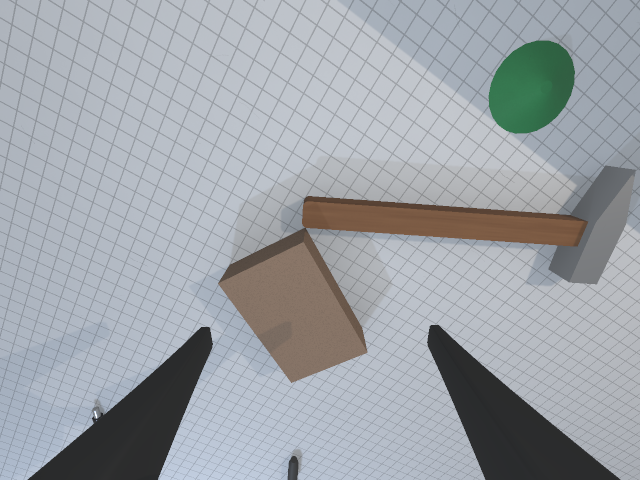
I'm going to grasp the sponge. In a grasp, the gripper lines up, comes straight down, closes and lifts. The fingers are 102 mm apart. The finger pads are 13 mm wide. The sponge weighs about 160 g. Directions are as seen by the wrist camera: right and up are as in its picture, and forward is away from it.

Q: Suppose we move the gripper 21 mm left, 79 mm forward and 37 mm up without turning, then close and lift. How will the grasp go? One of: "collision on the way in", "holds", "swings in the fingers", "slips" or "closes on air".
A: slips
